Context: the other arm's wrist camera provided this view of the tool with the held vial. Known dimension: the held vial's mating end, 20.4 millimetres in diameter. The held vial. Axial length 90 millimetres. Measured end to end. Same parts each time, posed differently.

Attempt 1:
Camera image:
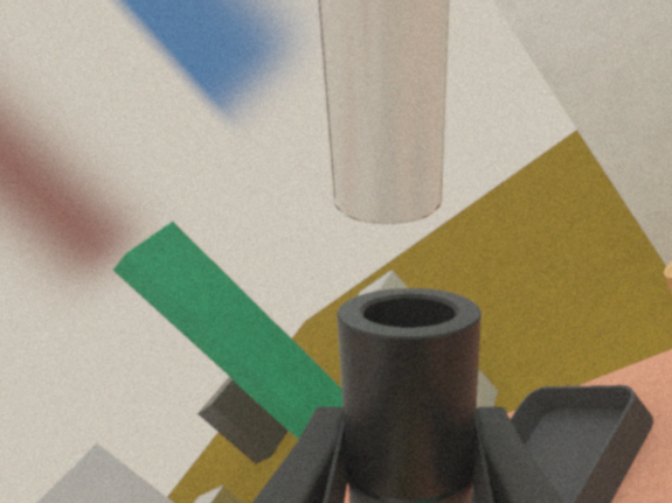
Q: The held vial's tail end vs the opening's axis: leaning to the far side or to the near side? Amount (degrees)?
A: Near side, 11.5 degrees
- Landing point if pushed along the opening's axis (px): [390, 328]
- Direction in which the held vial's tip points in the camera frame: [-0.01, 0.80, 0.60]
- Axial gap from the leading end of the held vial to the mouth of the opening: 25 mm

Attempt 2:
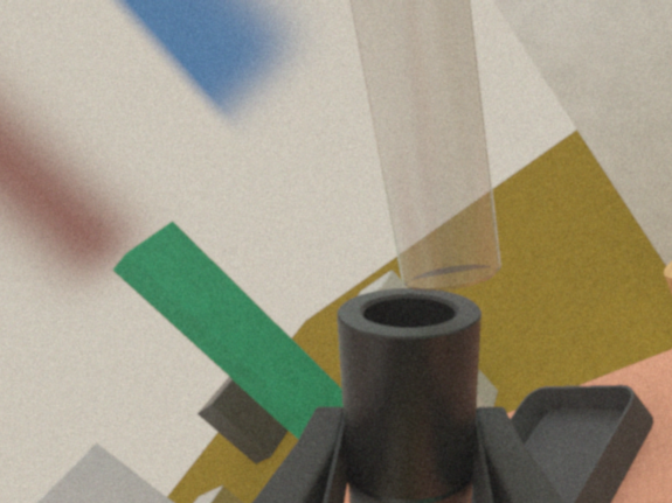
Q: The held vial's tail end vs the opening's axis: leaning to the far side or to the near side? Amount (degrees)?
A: Far side, 1.8 degrees
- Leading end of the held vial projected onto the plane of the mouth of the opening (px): [450, 323]
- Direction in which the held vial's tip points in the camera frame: [0.17, 0.91, 0.39]
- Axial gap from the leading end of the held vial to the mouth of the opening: 10 mm

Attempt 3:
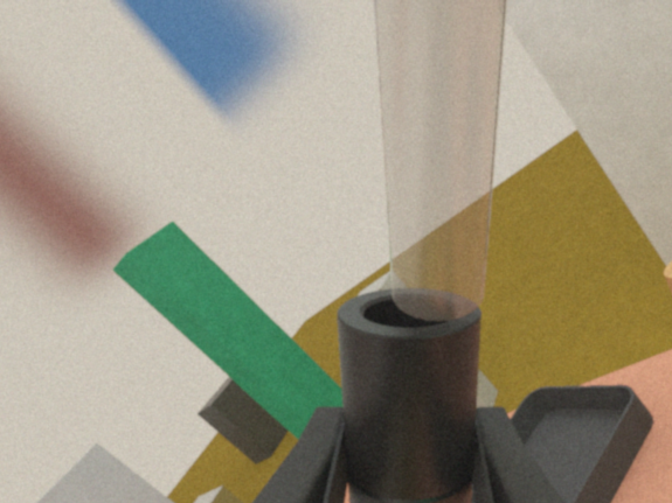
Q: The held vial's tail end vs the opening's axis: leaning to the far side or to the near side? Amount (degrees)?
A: Near side, 18.4 degrees
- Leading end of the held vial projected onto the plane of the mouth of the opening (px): [437, 311]
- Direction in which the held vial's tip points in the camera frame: [0.02, 0.72, 0.69]
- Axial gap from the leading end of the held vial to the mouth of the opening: 4 mm

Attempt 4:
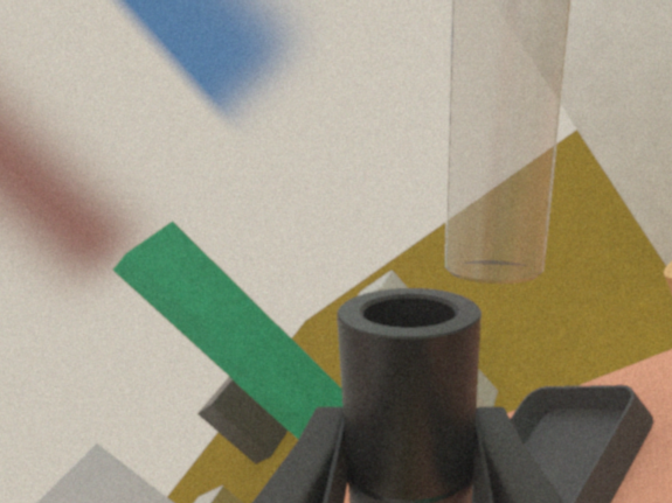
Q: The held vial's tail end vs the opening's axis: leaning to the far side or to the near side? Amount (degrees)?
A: Far side, 0.6 degrees
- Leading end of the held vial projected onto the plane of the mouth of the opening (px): [490, 319]
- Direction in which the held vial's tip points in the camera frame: [0.00, 0.91, 0.42]
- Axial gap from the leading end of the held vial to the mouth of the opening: 11 mm

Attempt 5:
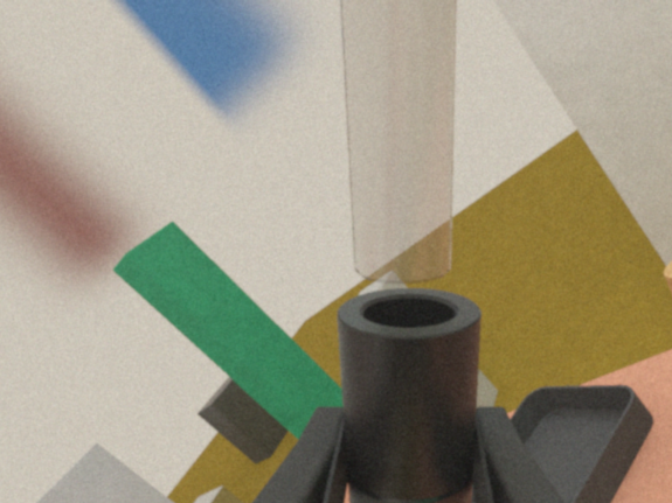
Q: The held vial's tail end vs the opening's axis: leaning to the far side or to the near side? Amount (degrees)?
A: 0.0 degrees
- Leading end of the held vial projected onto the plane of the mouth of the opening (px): [403, 317]
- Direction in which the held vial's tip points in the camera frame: [0.00, 0.91, 0.42]
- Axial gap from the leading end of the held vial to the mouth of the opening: 10 mm

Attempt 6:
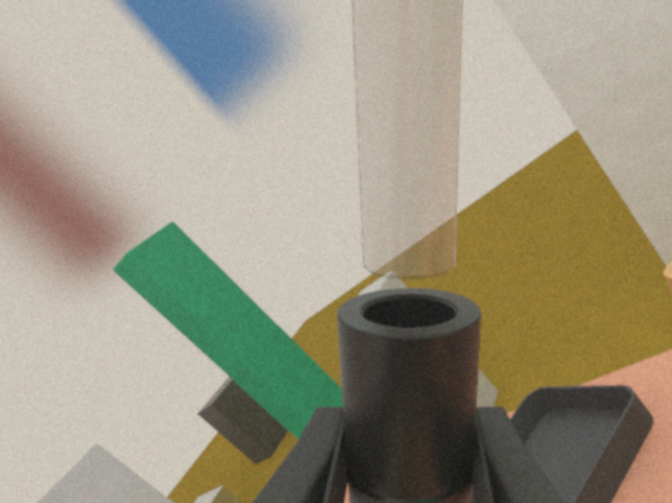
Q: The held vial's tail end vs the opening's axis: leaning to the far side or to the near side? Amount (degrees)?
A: 0.0 degrees
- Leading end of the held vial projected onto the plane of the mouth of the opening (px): [409, 309]
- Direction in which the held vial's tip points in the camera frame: [0.00, 0.91, 0.43]
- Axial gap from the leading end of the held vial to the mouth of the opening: 10 mm
